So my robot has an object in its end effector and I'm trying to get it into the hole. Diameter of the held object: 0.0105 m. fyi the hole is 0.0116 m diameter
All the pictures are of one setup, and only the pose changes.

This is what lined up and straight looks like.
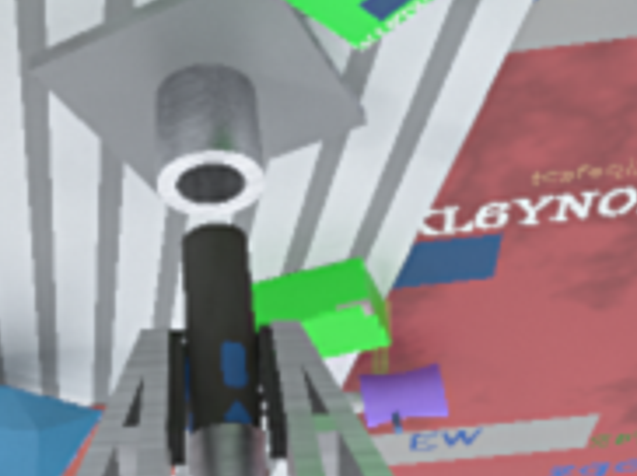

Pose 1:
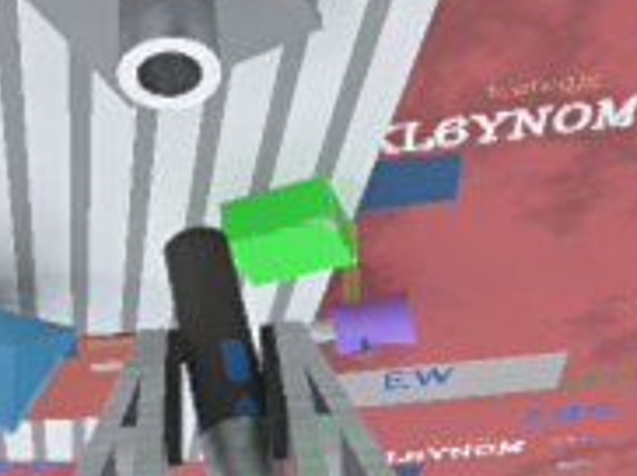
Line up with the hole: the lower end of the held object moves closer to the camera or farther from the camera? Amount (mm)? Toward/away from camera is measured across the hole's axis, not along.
6.2 mm closer
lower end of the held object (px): [195, 244]
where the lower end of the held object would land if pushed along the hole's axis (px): [188, 98]

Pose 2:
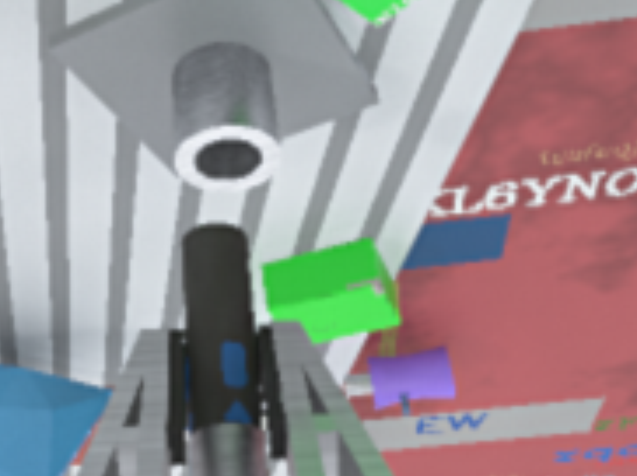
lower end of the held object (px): [214, 239]
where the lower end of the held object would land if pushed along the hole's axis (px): [209, 161]

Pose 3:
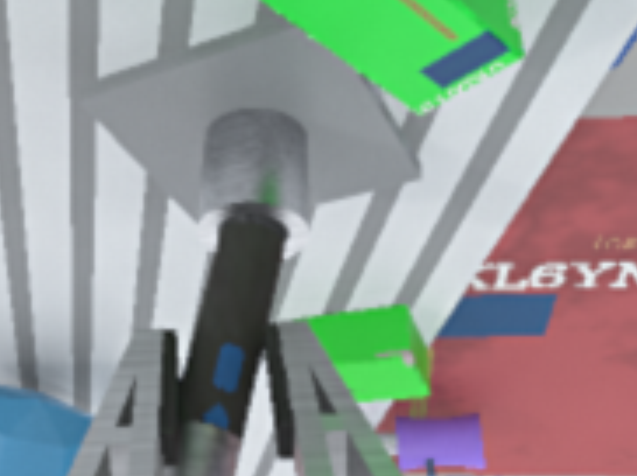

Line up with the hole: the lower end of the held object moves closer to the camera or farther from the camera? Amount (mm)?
1.5 mm farther
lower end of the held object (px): [252, 238]
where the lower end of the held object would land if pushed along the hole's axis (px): [253, 228]

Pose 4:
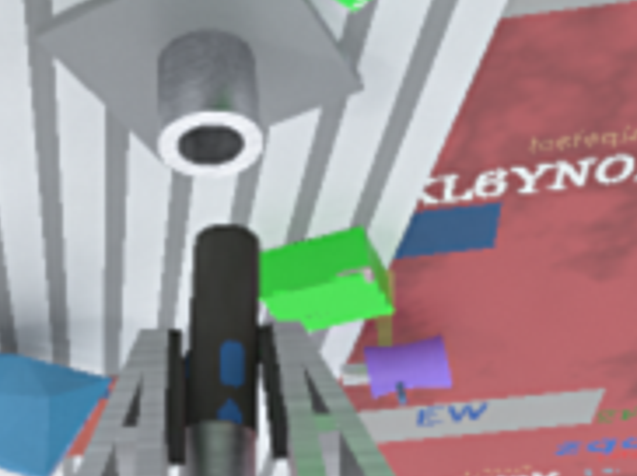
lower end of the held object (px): [227, 241]
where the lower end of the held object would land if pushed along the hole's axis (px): [221, 145]

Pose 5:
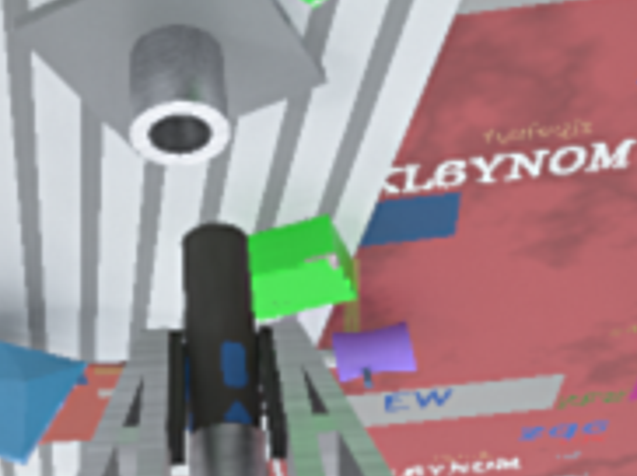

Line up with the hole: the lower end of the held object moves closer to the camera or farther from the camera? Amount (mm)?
6.0 mm farther
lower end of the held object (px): [214, 239]
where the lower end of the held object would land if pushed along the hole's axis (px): [205, 111]

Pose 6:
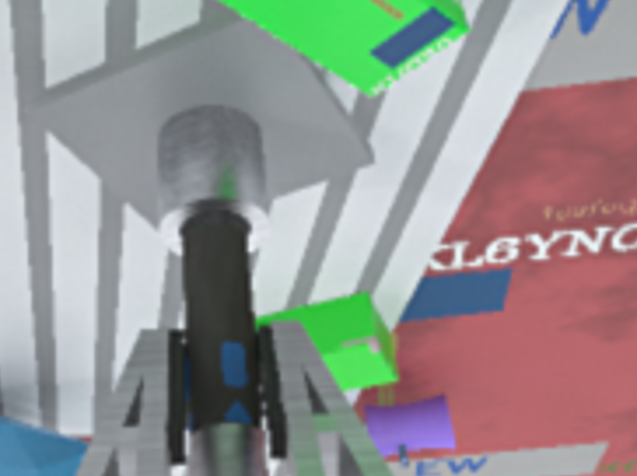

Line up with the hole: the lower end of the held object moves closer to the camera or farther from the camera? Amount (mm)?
0.3 mm farther
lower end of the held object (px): [214, 239]
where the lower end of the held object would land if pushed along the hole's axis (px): [213, 229]

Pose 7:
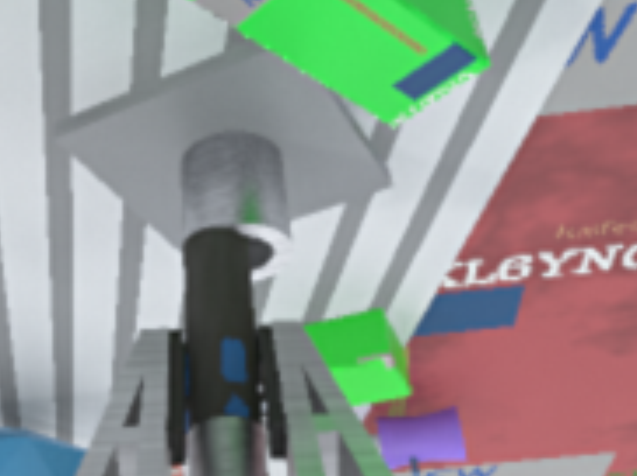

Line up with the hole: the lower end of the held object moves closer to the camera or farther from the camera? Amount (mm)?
4.2 mm farther
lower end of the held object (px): [215, 244]
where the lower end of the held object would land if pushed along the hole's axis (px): [215, 242]
